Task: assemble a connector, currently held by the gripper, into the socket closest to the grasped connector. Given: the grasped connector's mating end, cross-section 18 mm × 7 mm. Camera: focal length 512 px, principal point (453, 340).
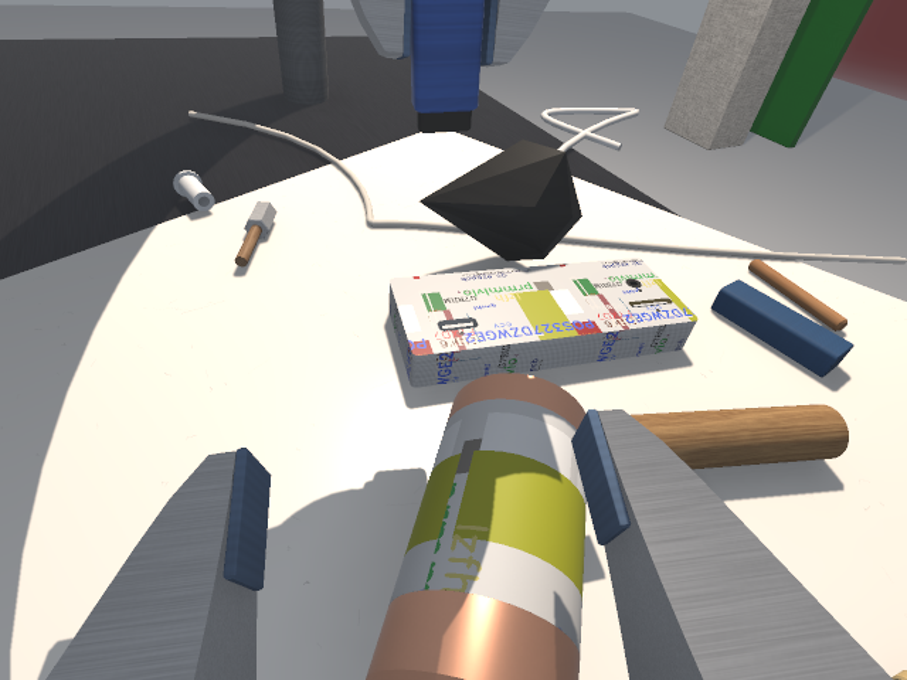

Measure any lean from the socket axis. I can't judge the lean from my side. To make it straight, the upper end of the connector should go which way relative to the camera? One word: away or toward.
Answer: away
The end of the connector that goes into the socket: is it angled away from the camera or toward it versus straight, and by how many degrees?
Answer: Away from the camera, 4°
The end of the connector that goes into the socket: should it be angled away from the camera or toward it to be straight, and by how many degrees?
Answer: Toward the camera, 4°
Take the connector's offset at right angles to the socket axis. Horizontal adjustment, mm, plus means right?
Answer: 13.1 mm
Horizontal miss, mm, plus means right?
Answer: -13.1 mm
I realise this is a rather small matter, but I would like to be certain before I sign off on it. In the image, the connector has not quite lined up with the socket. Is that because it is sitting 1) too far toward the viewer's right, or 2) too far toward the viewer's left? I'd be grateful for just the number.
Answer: 2
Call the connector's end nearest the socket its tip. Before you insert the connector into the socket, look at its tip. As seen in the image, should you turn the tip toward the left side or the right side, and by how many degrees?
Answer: The left side, 3 degrees
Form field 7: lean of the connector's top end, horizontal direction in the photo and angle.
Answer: Left, 3°
